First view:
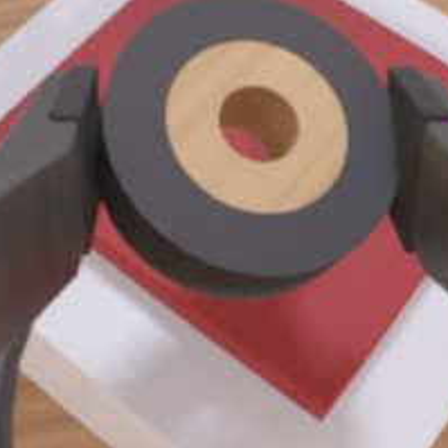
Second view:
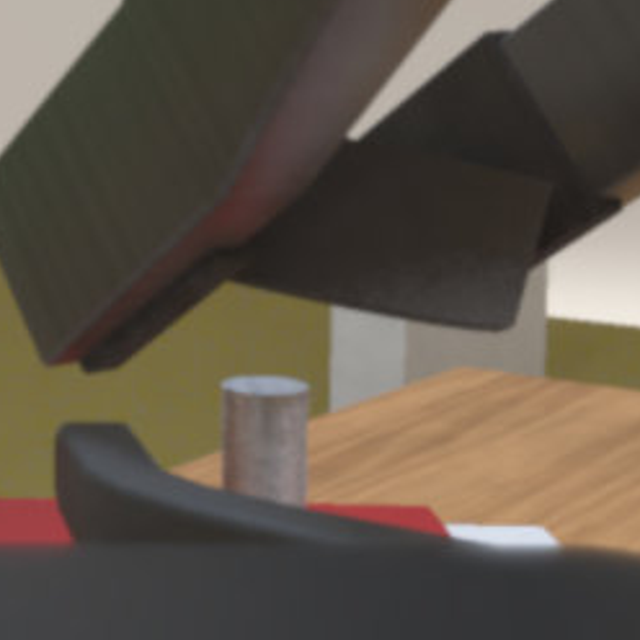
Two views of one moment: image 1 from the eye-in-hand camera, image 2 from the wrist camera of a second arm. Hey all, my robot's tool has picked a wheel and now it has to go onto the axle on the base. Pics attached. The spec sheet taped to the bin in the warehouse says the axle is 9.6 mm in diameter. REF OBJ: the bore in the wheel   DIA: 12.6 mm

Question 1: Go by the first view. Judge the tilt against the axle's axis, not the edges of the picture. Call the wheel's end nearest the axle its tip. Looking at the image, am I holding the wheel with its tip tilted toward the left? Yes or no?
Yes
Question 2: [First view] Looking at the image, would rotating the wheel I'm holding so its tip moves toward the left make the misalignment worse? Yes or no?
Yes
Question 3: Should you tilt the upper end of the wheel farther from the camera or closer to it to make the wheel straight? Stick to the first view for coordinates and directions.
farther
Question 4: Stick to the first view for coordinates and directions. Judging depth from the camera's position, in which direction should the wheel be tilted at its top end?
Away from the camera's position
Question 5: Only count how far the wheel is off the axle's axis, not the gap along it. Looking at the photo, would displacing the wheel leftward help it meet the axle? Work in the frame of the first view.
No
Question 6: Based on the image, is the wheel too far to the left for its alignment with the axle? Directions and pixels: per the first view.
Yes
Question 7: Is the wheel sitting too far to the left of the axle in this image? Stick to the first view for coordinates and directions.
Yes
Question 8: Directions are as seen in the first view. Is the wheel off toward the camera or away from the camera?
toward the camera
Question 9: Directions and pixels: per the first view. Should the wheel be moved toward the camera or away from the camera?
away from the camera
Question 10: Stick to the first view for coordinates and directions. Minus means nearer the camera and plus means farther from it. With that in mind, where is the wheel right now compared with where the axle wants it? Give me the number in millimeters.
-16.8 mm
